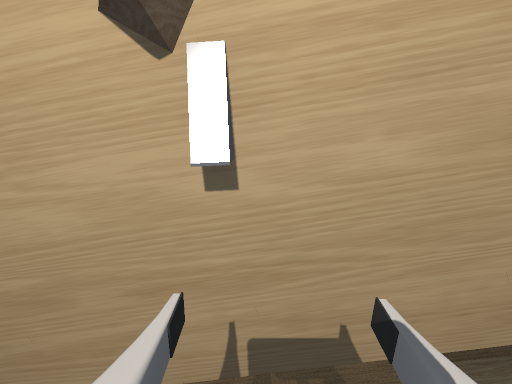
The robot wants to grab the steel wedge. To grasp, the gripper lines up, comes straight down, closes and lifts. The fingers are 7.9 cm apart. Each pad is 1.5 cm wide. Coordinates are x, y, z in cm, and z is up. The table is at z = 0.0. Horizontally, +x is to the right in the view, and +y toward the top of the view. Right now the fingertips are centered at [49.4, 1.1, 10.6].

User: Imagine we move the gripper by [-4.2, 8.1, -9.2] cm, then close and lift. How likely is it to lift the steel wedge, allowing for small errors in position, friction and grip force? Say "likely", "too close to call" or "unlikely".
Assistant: likely

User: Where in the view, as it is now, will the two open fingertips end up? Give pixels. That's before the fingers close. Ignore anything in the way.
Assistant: [148, 104] and [268, 107]

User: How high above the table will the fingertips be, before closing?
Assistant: 1.4 cm

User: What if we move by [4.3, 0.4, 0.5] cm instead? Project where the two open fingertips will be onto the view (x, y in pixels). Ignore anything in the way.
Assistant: [288, 307] and [488, 312]

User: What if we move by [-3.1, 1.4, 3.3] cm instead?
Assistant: [43, 344] and [317, 351]

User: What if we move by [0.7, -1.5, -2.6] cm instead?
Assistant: [213, 295] and [362, 299]

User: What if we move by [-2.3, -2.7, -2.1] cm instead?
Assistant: [154, 320] and [305, 324]
